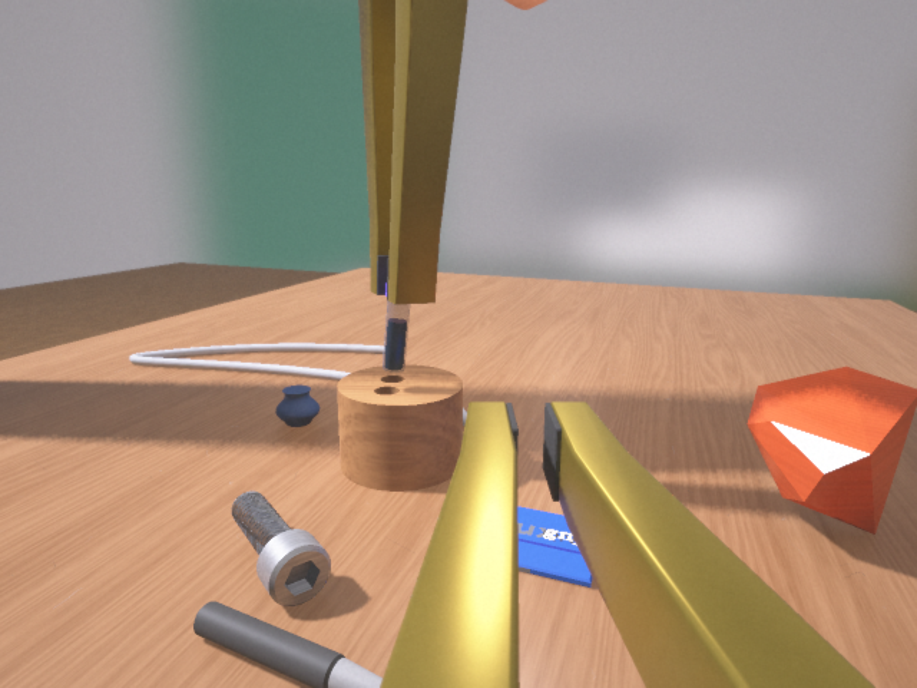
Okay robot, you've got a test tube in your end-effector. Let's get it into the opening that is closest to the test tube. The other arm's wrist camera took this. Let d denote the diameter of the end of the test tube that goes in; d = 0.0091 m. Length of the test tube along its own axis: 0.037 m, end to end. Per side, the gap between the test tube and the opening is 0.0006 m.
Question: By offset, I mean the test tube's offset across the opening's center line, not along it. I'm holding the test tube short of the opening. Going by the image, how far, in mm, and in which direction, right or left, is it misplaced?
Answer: 2.9 mm, right

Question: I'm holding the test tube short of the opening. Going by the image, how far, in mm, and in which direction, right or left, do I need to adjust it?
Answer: 2.9 mm, left

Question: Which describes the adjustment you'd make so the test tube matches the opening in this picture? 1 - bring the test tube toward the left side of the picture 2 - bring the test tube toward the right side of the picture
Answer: 1

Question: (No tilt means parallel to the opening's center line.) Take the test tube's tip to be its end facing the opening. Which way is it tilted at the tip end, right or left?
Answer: left

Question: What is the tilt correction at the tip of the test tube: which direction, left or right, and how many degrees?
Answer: Right, 5°
